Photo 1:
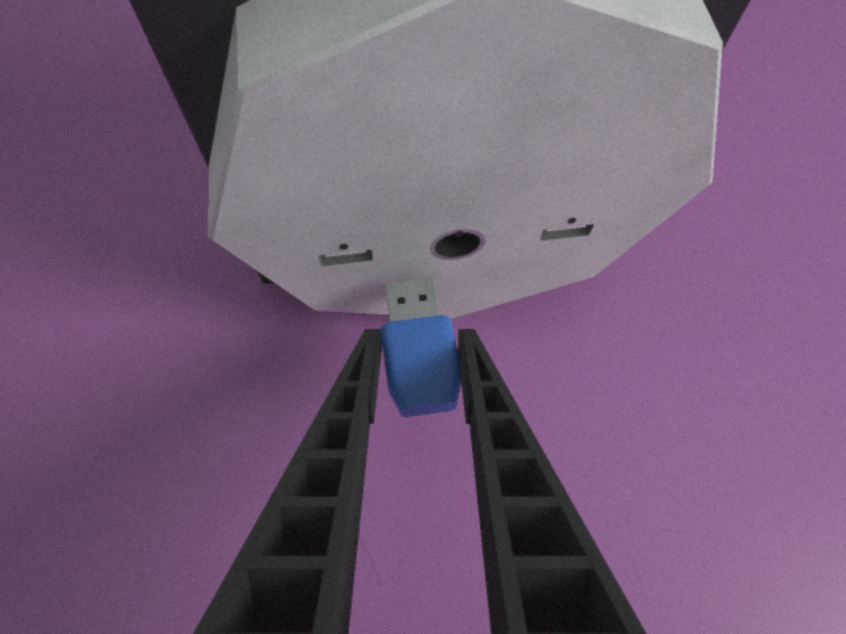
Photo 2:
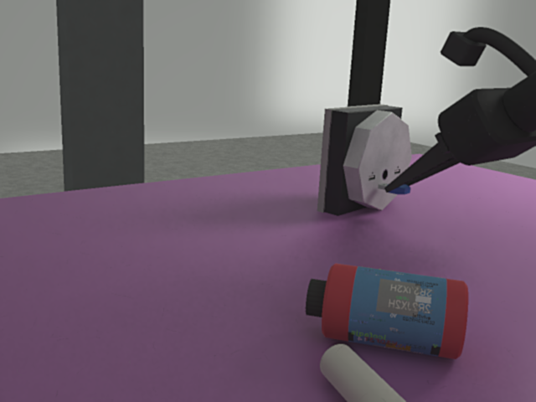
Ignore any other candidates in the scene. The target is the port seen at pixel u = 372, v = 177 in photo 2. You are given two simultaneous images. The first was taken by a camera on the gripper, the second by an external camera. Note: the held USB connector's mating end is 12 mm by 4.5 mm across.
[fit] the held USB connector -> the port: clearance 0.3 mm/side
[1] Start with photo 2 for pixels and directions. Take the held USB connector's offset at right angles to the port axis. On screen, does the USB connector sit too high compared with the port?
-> No
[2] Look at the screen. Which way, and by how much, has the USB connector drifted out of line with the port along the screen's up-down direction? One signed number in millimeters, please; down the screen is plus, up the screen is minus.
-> +6.4 mm
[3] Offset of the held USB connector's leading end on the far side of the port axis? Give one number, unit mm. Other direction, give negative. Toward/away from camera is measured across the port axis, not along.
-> 16.5
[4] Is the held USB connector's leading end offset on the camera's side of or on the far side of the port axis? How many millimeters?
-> 16.5 mm to the far side
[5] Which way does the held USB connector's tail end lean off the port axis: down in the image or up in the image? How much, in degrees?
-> 2 degrees up
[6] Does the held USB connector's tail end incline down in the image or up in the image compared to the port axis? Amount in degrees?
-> 2 degrees up
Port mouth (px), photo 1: [346, 258]
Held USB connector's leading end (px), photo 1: [409, 283]
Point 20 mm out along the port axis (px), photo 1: [354, 335]
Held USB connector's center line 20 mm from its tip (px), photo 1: [420, 356]
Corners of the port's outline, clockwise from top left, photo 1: [317, 255], [371, 249], [373, 260], [320, 266]
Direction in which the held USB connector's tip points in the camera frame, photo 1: [-0.14, -0.88, 0.45]
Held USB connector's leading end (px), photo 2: [380, 185]
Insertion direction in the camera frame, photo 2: [-0.73, -0.21, 0.65]
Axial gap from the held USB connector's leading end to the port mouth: 3.2 mm
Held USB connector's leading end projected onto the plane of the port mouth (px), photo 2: [378, 185]
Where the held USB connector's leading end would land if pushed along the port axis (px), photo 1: [407, 272]
